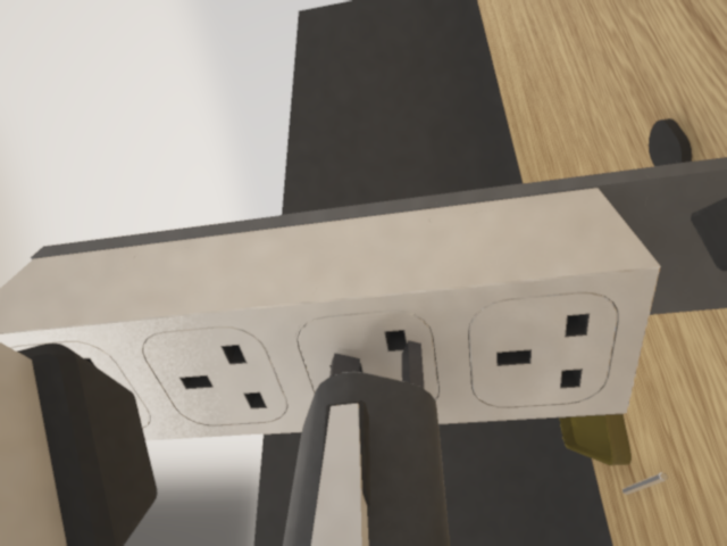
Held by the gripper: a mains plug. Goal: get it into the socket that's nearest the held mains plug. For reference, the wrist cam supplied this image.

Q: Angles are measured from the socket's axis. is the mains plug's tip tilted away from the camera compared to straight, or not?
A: no

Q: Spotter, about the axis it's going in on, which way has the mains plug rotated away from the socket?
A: Clockwise

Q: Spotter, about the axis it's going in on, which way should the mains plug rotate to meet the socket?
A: Counterclockwise

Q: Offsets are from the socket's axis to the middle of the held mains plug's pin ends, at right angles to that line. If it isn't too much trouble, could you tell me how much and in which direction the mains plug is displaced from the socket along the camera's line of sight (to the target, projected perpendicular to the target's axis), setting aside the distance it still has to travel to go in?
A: 3.2 mm toward the camera

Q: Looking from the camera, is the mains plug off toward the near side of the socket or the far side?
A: Near side

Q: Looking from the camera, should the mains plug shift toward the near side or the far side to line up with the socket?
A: Far side
